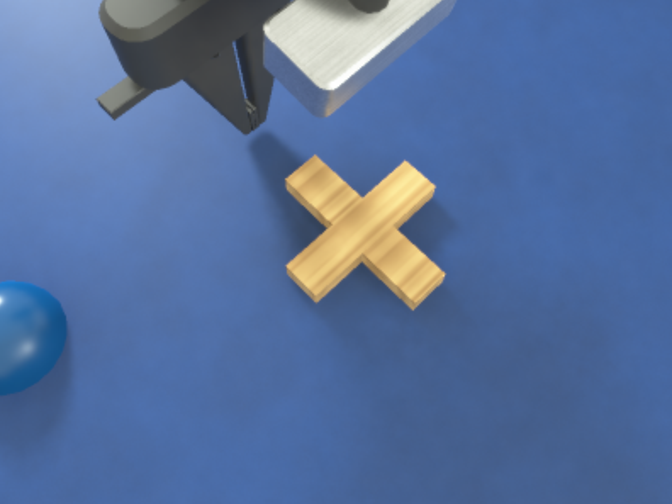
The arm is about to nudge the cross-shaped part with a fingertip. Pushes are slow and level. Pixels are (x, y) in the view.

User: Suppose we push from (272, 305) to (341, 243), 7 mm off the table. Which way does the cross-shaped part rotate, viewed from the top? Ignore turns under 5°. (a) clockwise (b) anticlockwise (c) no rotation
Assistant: c
